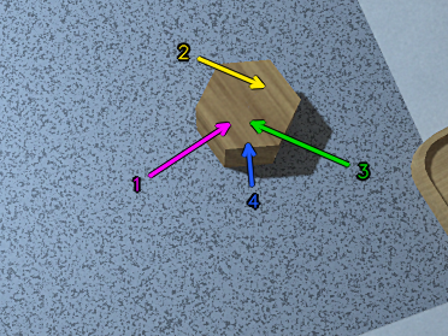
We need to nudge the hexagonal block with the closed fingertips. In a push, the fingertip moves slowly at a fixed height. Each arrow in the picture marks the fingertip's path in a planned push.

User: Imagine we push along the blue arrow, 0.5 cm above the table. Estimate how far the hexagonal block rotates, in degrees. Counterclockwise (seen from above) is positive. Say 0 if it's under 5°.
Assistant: 0
